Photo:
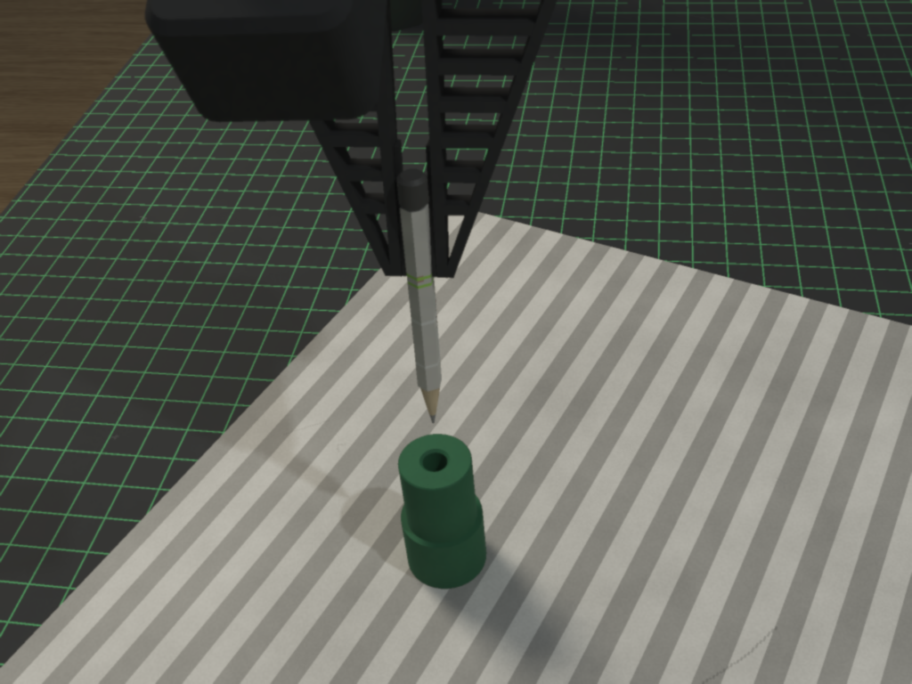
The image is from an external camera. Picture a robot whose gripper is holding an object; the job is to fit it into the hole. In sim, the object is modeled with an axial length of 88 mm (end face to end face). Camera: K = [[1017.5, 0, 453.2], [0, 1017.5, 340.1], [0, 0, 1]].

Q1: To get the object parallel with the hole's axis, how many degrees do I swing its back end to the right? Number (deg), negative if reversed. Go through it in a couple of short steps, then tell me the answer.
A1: Lower end at x=433, y=422
50 mm back along its center line: x=422, y=294
If it were straight, that would be at x=417, y=295
The difference has a component of 4.8 px to the right
At about 3.7 px/mm, that's 4.8 / 3.7 = 1.3 mm
Its back end leans asin(1.3 / 50) = 1° that way, so its lower end points to the left
Final answer: -1
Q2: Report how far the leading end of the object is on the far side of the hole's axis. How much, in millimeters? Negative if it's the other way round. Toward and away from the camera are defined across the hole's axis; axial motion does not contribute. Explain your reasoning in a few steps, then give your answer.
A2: Lower end at x=433, y=422, hole at x=434, y=460
Gap along the axis ≈ 17.4 mm
Pushed straight in, it lands at x=438, y=460
Its miss has a component of 0.6 px nearer to the camera
Scale that way ≈ 2.39 px/mm
Offset = 0.6 / 2.39 = 0.3 mm
Final answer: -0.3
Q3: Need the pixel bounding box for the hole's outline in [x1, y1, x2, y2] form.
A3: [422, 450, 447, 470]
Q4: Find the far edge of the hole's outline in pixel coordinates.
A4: x=433, y=450
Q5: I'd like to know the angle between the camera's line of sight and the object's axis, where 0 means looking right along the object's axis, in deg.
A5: 44°
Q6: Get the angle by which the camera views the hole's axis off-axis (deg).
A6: 42°
